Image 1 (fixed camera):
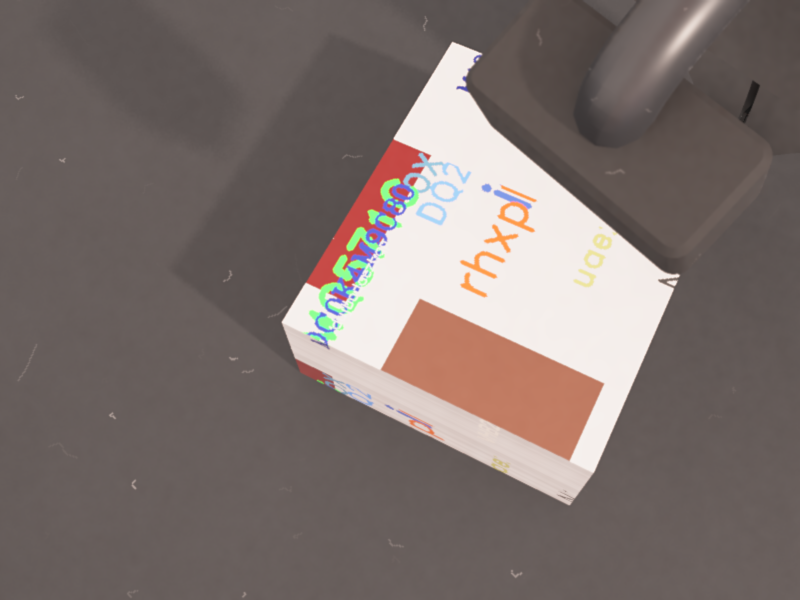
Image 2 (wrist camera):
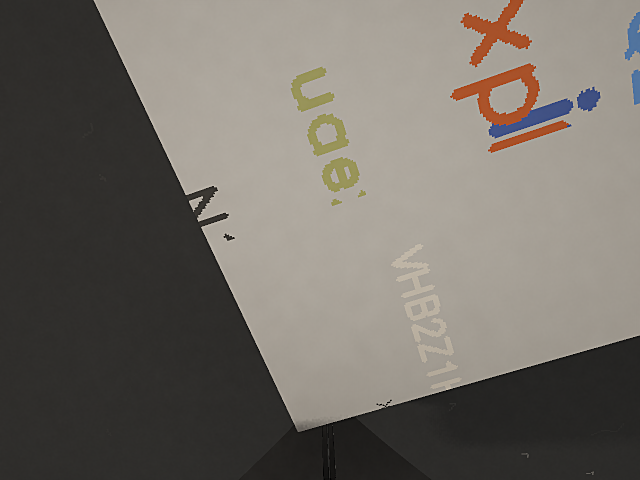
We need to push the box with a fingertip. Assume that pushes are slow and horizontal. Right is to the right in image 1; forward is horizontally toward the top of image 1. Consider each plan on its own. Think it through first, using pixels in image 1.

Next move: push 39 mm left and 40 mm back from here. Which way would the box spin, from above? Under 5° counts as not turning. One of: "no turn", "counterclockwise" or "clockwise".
Center of mass: [509, 266]
Path: [736, 142] to [627, 256]
Looking along the push, its line passes 22 mm left of the center of mass.
Pushing on the left turns it clockwise.
Answer: clockwise

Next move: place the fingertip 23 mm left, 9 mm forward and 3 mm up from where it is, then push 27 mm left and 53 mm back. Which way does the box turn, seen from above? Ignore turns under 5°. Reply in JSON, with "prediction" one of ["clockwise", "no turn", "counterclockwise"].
Center of mass: [509, 266]
Path: [663, 116] to [591, 266]
Looking along the push, its line passes 22 mm left of the center of mass.
Pushing on the left turns it clockwise.
Answer: {"prediction": "clockwise"}

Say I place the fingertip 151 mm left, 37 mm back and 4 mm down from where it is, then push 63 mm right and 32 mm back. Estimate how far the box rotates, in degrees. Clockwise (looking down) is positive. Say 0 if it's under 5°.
Center of mass: [509, 266]
Path: [263, 257] to [468, 353]
Looking along the push, its line passes 27 mm right of the center of mass.
Pushing on the right turns it counterclockwise.
Answer: -38
